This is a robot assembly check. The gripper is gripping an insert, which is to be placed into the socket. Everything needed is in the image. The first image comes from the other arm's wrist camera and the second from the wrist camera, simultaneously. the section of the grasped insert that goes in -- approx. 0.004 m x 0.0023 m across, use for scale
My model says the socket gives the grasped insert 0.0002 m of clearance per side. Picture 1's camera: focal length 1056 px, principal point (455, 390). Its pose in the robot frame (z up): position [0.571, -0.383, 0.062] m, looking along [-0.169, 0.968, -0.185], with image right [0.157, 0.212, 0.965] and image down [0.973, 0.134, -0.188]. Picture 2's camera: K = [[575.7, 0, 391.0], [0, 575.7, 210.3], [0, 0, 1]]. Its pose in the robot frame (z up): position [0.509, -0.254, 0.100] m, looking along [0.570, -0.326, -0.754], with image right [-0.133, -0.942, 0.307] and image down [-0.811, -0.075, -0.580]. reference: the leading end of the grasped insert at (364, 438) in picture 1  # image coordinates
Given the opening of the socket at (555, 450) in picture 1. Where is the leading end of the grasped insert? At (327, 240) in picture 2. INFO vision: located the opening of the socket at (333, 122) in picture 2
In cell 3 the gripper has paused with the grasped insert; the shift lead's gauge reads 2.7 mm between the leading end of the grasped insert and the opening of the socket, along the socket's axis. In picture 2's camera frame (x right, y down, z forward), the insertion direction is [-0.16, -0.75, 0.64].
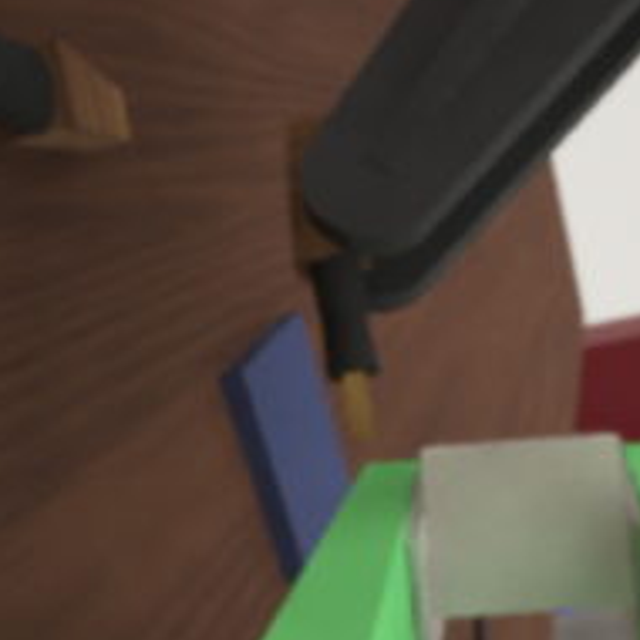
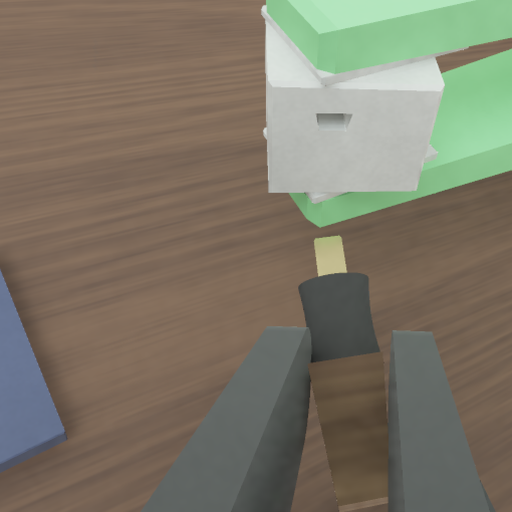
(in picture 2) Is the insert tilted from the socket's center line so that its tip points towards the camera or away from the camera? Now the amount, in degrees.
Towards, 7 deg
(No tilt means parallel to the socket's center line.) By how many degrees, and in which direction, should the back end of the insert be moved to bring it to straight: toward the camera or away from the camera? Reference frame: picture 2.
7°, toward the camera
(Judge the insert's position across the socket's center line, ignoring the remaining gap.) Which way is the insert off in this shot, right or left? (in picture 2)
It's off to the left.
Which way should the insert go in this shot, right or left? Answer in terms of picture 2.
It should go right.
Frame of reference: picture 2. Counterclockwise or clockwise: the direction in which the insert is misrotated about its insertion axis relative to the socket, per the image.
counterclockwise
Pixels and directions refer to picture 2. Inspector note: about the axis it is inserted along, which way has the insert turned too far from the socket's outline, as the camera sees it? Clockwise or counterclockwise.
counterclockwise
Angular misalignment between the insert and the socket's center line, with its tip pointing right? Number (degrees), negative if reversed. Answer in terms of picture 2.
-1
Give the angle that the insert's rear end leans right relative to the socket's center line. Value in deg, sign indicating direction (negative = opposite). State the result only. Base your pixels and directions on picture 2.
1
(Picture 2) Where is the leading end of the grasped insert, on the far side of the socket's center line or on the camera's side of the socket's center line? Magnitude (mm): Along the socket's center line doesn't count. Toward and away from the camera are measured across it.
Far side, 20.2 mm
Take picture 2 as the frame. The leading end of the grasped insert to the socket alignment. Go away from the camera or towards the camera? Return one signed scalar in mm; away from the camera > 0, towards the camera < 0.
-20.2
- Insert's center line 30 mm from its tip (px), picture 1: (318, 174)
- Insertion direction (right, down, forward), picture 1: [0.07, 0.99, -0.15]
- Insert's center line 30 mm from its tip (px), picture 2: (358, 454)
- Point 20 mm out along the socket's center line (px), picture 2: (352, 251)
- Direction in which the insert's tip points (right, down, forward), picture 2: [-0.18, -0.82, 0.54]
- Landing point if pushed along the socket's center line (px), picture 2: (326, 226)
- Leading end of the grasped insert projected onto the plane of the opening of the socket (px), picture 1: (366, 463)
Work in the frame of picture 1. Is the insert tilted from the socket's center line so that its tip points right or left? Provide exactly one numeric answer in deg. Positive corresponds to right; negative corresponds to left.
7
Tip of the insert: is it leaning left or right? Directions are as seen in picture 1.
Right.
